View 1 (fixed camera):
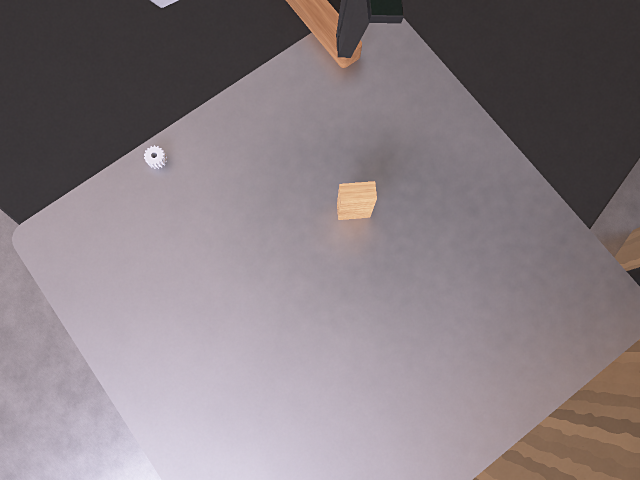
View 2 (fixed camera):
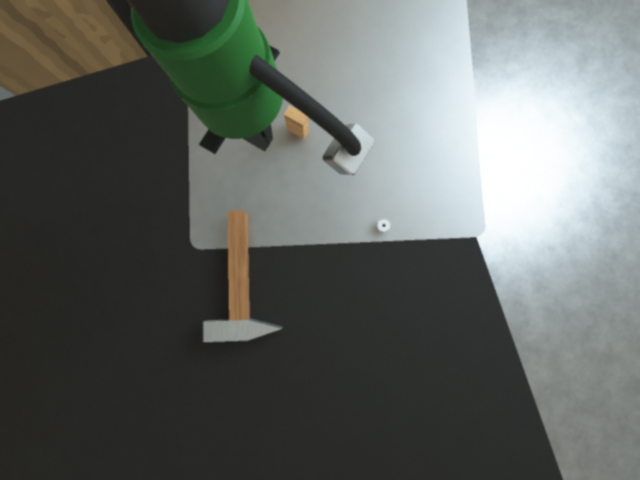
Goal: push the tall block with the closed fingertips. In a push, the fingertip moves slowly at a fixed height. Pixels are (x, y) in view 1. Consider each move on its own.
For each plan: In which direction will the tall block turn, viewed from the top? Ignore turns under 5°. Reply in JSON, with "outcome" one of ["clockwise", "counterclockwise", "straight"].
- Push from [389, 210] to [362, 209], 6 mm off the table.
{"outcome": "straight"}
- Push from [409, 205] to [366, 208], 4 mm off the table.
{"outcome": "straight"}
